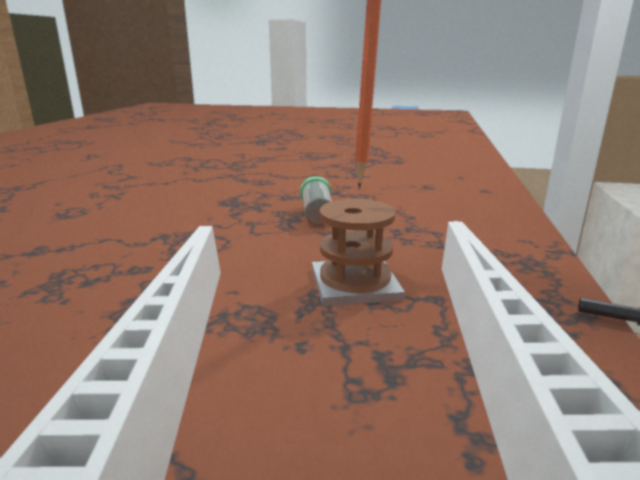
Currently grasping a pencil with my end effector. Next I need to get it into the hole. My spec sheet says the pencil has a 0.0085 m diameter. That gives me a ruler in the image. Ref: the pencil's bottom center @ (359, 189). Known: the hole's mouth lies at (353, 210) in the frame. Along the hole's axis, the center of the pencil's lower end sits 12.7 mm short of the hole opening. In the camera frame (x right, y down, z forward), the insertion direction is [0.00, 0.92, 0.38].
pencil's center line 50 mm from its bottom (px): (365, 109)
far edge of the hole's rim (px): (353, 207)
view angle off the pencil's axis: 74°
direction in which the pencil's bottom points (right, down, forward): [-0.04, 0.93, 0.38]
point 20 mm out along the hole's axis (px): (353, 180)
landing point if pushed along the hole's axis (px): (358, 208)
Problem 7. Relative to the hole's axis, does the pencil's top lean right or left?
right
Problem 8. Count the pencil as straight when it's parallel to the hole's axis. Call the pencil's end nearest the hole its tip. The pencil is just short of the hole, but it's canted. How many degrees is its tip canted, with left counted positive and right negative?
+2°
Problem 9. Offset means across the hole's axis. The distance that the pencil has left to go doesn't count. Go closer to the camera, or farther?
Closer.
